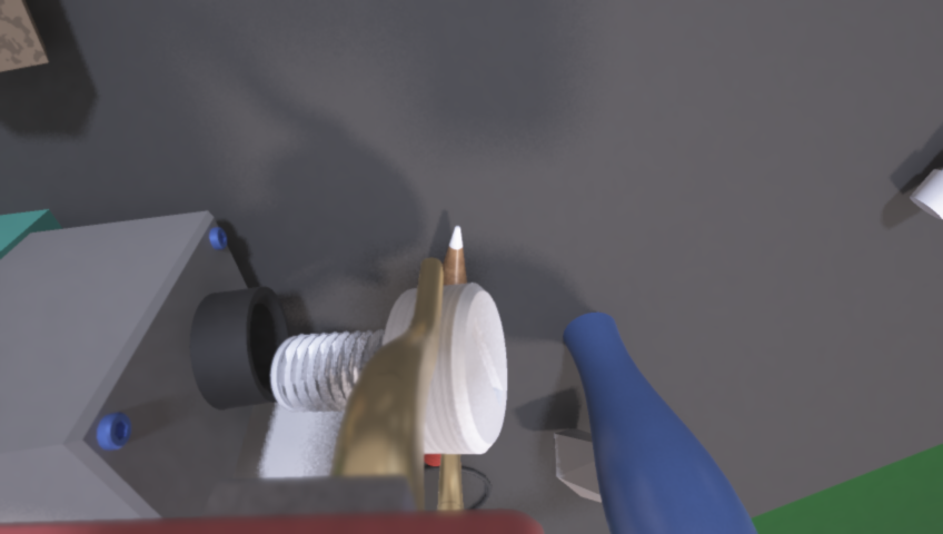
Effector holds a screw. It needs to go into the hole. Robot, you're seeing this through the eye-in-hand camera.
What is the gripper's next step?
Tilt the screw's tail end 4° up in the image and 20° away from the camera, pivoting on its tip. Move the screw 8.4 mm up in the image and 5.7 mm towards the camera. Then push it straight in.
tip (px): (295, 373)
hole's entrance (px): (271, 343)
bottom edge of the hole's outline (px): (274, 385)
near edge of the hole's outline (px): (253, 344)
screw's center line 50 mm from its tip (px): (477, 365)
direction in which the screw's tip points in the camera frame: [-0.95, 0.10, 0.30]
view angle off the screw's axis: 52°
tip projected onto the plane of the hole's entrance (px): (282, 374)
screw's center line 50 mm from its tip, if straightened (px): (484, 345)
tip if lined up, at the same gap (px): (284, 341)
